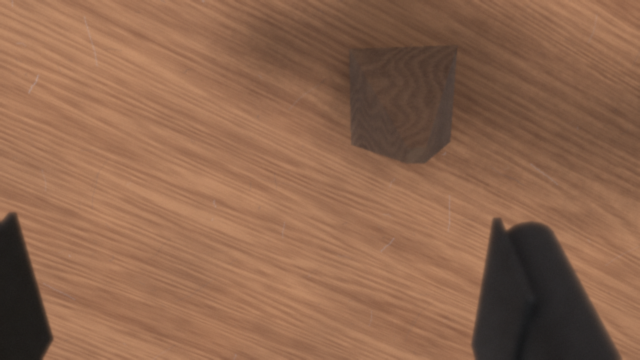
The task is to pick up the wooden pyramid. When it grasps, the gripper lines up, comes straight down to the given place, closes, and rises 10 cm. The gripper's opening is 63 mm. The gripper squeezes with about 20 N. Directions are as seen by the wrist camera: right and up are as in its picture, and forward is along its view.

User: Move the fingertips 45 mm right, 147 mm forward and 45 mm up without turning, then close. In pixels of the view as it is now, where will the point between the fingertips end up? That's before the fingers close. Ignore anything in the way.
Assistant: (413, 101)

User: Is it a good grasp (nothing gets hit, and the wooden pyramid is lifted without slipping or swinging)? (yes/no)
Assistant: yes

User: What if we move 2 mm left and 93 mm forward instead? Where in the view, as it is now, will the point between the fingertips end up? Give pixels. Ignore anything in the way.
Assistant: (284, 229)

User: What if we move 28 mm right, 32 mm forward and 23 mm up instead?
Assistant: (420, 137)

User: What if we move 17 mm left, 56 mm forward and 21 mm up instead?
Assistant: (208, 151)

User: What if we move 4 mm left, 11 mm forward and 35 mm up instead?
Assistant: (237, 51)
